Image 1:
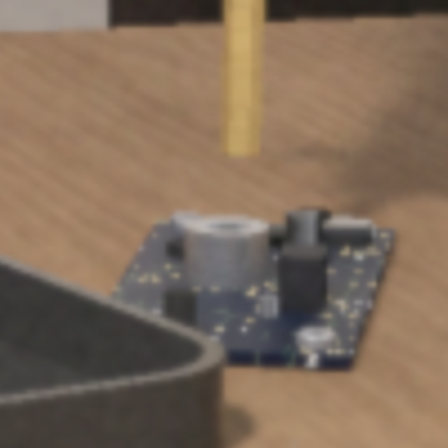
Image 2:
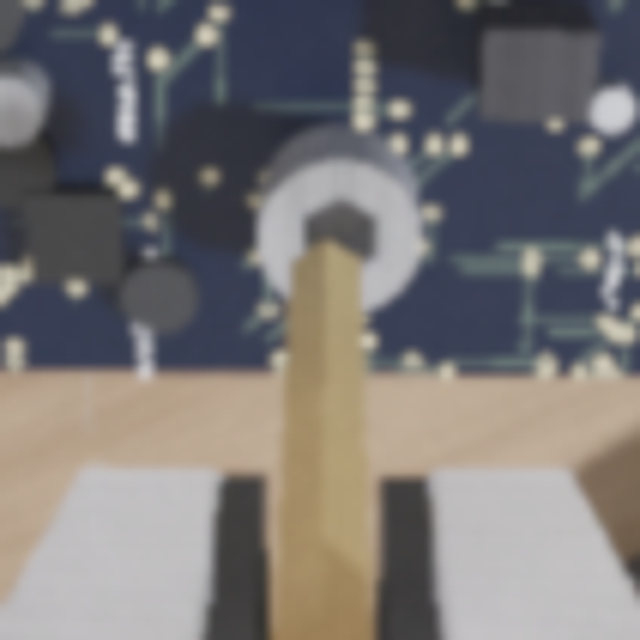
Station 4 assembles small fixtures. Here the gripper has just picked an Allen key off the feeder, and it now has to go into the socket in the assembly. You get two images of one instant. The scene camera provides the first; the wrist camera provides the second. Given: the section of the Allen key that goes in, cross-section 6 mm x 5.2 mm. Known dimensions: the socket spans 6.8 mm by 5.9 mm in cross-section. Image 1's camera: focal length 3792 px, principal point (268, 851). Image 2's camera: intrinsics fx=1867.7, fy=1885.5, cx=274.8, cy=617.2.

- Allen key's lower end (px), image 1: (240, 154)
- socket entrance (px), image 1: (227, 225)
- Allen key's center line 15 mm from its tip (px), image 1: (242, 53)
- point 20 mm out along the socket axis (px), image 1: (230, 93)
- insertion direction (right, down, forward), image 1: [-0.02, 0.93, 0.37]
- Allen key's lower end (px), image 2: (325, 277)
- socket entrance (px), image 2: (339, 240)
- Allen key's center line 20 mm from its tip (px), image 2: (324, 406)
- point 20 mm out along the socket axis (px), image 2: (340, 354)
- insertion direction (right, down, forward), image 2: [0.03, -0.56, 0.83]
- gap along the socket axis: 10.7 mm
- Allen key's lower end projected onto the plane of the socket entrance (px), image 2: (325, 220)
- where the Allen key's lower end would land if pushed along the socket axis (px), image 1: (239, 224)

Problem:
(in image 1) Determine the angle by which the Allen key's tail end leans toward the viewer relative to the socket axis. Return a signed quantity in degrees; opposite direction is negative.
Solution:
0
